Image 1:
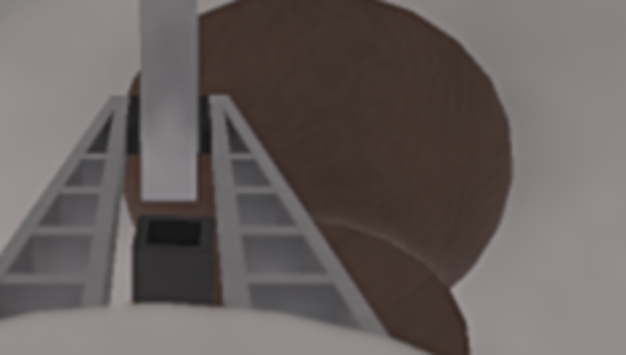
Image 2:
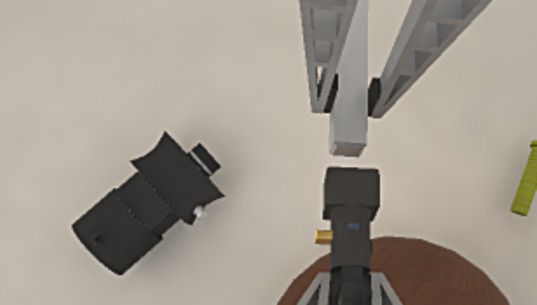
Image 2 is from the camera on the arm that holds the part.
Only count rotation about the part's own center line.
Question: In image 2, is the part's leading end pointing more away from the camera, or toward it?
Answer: Away
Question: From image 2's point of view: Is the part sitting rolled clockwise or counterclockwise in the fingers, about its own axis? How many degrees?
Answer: Clockwise, 6°
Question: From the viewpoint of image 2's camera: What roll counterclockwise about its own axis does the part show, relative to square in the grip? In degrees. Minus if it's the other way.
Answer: -6
